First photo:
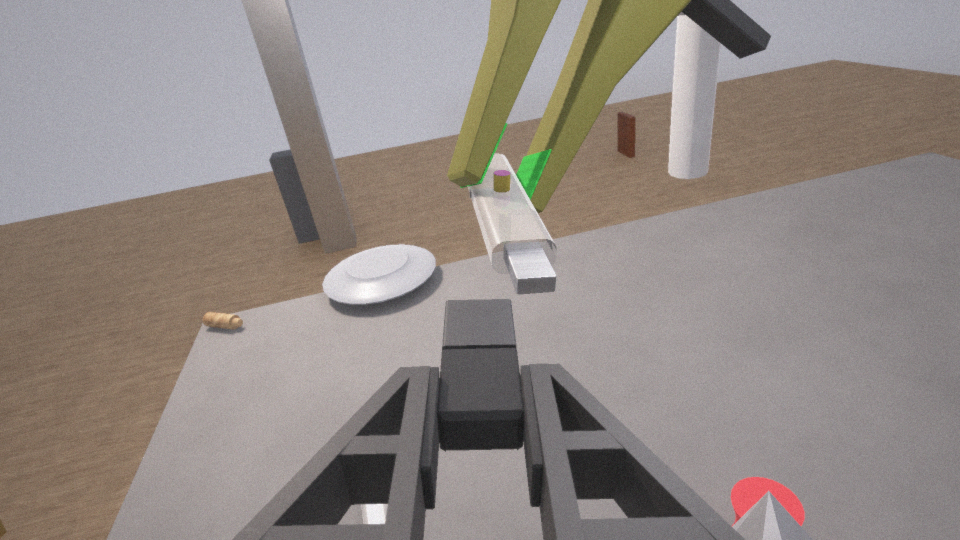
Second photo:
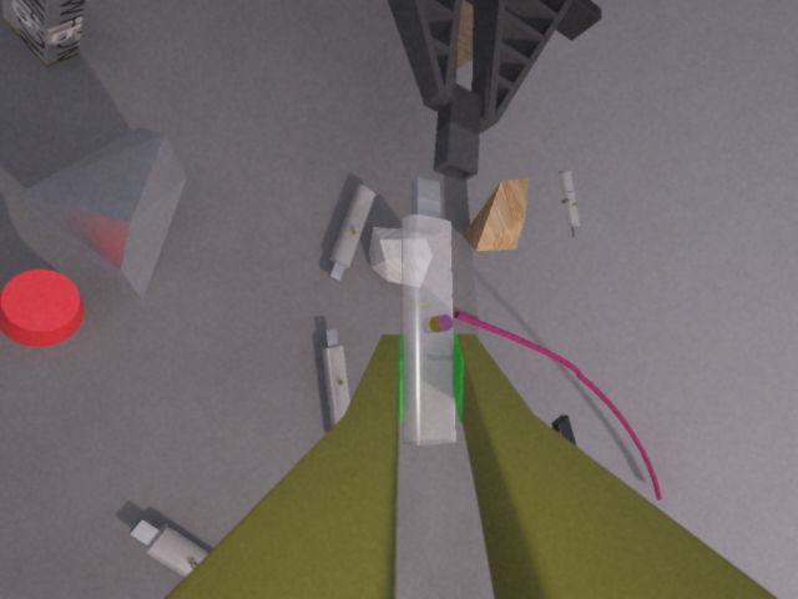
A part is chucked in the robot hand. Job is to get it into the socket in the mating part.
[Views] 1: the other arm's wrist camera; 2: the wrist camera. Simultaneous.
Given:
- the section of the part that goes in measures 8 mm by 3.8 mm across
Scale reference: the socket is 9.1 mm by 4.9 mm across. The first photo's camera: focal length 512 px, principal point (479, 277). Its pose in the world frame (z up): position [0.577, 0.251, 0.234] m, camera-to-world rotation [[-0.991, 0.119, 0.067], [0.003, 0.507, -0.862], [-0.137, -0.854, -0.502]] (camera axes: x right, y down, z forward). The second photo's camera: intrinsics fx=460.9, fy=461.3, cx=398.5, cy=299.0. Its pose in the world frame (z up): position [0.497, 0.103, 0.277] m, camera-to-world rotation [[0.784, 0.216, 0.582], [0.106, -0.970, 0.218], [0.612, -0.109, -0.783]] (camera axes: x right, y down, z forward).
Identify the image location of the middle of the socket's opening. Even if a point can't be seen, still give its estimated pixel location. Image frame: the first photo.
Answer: (478, 316)
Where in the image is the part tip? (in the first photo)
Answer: (536, 285)
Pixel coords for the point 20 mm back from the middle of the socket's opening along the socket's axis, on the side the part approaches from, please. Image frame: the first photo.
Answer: (477, 262)
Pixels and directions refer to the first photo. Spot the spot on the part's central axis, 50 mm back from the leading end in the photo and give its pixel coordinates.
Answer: (496, 192)
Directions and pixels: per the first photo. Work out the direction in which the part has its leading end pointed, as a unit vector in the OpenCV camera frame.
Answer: [0.13, 0.50, -0.85]
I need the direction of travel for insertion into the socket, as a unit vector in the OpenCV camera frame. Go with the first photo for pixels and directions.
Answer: [0.01, 0.52, -0.85]
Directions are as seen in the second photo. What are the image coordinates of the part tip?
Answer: (425, 182)
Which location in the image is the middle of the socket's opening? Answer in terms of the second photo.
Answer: (455, 171)
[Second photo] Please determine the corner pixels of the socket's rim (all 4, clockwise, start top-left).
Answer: (438, 170), (448, 163), (472, 173), (462, 179)
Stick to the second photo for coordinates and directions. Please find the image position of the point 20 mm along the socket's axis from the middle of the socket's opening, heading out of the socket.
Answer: (451, 233)
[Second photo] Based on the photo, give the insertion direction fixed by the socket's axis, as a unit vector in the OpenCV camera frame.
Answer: [0.09, -0.97, 0.23]
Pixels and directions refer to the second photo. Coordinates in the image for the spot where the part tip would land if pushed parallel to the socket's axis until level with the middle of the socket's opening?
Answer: (427, 157)
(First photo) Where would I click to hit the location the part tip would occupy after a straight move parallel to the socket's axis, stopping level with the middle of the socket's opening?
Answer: (541, 308)
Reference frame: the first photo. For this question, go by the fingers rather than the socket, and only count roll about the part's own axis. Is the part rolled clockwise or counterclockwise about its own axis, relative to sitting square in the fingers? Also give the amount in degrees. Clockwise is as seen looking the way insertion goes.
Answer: Clockwise, 31 degrees
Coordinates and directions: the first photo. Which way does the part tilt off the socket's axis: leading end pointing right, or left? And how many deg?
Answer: Right, 7 degrees
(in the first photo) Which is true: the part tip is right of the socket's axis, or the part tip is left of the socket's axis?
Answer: Right
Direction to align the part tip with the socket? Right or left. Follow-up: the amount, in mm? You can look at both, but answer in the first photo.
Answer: Left, 11.5 mm
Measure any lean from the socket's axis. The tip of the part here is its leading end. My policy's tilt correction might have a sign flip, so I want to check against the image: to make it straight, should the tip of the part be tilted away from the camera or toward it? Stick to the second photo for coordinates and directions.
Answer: The tip should be tilted away from the camera.
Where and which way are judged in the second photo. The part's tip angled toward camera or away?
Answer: toward
